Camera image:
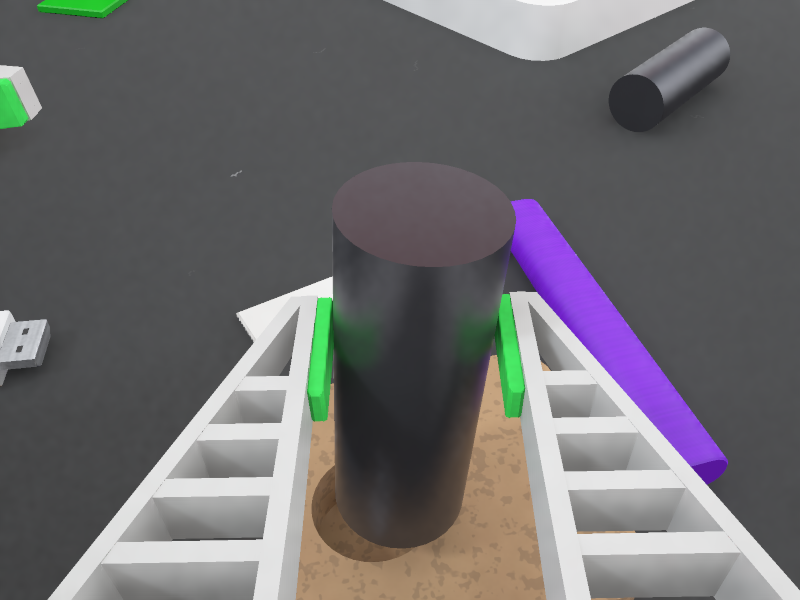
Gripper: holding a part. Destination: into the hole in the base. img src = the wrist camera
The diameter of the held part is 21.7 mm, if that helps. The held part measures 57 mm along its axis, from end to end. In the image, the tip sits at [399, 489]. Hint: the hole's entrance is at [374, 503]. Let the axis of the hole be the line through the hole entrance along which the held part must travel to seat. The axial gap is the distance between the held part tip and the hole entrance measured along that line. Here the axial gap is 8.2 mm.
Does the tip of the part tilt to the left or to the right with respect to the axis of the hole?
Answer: left
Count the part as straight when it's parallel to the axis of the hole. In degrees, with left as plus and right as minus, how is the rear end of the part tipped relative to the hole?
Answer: -3°
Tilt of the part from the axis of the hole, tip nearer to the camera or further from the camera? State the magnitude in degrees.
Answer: nearer, 1°
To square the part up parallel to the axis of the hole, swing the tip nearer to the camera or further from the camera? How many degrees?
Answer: further, 1°
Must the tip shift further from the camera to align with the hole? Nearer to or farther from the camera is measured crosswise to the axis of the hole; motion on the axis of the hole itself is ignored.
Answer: yes
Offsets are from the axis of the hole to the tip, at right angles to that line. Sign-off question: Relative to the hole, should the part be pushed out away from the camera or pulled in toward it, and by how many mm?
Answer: Out away from the camera, 2.6 mm
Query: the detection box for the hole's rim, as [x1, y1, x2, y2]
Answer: [311, 452, 435, 561]
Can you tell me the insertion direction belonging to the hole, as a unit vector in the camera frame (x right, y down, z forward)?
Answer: [-0.01, 0.74, 0.67]
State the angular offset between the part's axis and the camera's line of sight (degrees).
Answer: 34°
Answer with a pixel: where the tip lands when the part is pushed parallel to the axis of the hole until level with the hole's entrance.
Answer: [399, 515]
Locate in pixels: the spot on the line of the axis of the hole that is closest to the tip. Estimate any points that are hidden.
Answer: [372, 477]
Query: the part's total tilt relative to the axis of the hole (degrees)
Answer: 3°
